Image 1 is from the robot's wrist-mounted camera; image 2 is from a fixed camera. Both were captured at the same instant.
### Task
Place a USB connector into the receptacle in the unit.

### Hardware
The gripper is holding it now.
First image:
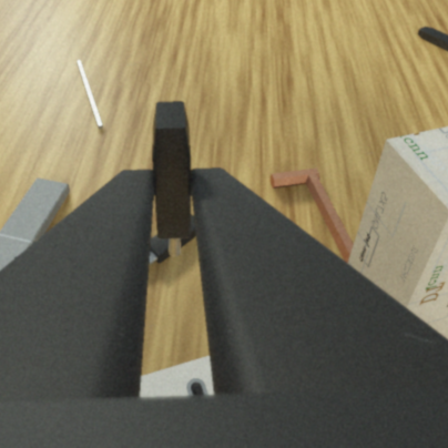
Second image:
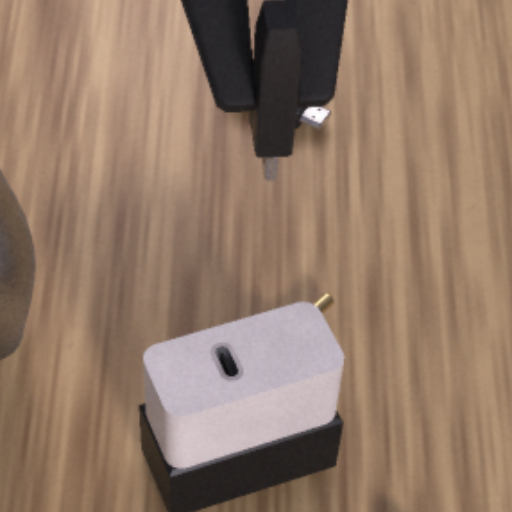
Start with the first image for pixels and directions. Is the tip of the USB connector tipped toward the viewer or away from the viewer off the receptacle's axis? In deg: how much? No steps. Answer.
0°
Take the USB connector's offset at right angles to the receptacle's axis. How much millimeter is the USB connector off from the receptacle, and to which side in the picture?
6.2 mm to the left
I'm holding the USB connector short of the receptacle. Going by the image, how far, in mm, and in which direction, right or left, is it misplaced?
6.2 mm, left
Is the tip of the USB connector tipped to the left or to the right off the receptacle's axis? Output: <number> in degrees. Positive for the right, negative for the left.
0
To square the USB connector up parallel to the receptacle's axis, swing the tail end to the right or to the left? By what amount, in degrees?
0°
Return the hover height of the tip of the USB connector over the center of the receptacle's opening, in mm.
65.3
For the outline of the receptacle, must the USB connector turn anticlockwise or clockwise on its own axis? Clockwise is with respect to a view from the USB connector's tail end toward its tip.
Anticlockwise
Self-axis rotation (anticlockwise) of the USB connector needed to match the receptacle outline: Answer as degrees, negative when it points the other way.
+15
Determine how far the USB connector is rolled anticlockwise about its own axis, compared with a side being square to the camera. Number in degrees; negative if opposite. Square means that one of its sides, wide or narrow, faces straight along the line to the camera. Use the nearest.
-1
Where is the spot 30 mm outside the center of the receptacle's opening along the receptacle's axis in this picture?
(201, 342)
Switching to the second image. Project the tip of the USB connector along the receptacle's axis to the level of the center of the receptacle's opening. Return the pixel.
(254, 372)
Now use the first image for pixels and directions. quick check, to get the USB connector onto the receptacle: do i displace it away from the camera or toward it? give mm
toward the camera, 3.5 mm
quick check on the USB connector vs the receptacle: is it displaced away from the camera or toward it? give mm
away from the camera, 3.5 mm
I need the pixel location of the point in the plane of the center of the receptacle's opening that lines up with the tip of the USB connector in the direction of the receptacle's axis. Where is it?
(177, 384)
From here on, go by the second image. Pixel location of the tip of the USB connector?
(268, 166)
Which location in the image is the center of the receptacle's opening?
(226, 361)
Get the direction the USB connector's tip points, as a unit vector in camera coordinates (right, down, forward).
[0.00, 0.54, 0.84]
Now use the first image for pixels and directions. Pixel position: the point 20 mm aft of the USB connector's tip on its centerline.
(172, 175)
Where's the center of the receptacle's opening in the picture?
(199, 397)
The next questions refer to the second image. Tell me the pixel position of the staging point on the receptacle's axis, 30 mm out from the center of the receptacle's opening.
(229, 276)
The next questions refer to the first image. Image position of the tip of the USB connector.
(174, 242)
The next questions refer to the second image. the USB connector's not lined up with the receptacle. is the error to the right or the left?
to the right
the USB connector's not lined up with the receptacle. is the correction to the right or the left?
to the left
